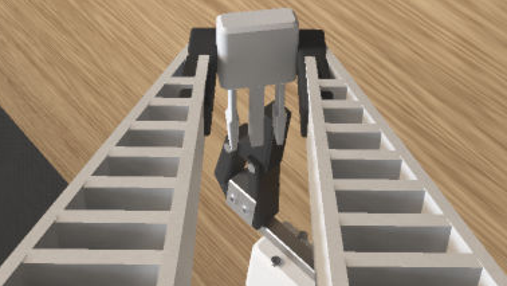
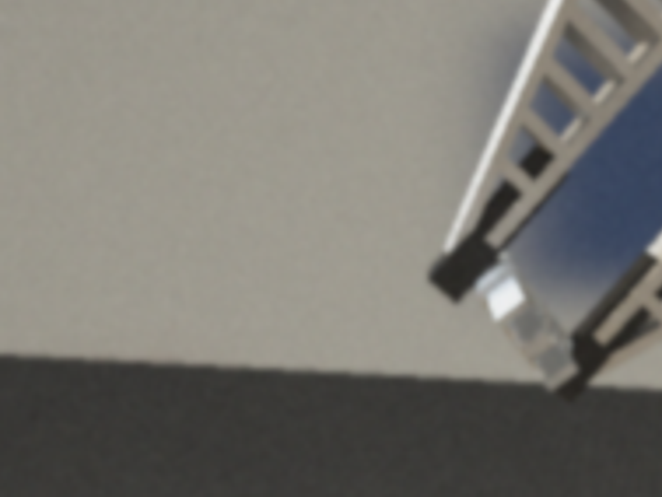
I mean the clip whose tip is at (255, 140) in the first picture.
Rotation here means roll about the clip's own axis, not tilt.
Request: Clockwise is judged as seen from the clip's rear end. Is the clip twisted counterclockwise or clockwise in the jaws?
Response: Counterclockwise

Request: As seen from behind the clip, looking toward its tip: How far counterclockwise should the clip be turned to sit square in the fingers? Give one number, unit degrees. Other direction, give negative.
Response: -11

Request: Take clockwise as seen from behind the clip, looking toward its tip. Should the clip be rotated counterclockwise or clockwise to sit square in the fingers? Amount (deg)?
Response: 11° clockwise
